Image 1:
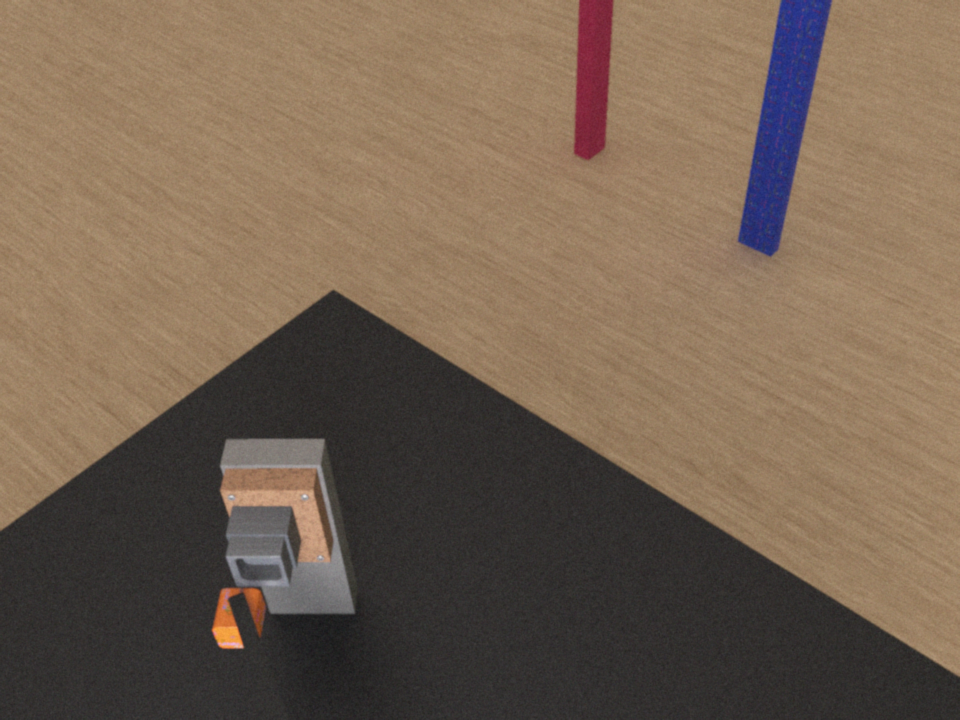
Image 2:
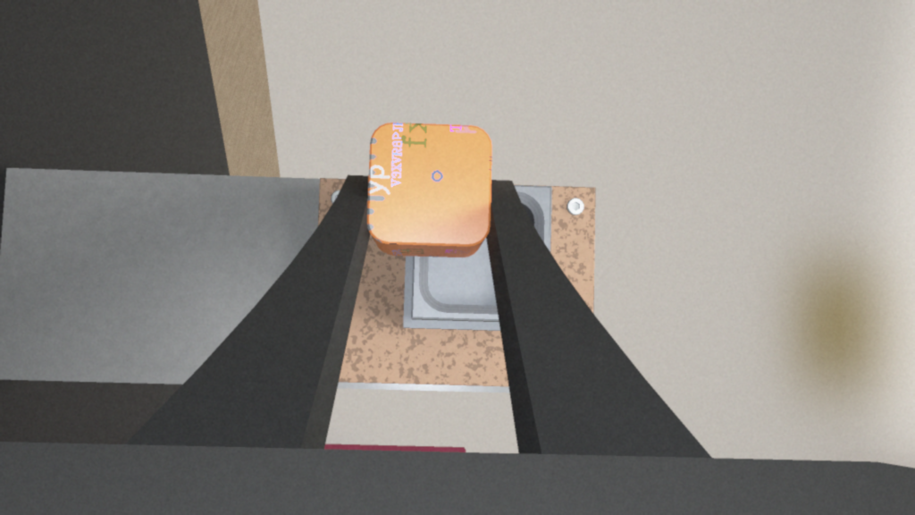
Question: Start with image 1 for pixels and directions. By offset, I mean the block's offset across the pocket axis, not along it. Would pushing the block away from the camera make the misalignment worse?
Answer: Yes

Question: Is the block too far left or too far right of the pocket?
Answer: left

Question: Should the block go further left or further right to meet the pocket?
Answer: right

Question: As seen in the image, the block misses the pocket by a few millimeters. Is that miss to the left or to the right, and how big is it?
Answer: To the left, 5 mm
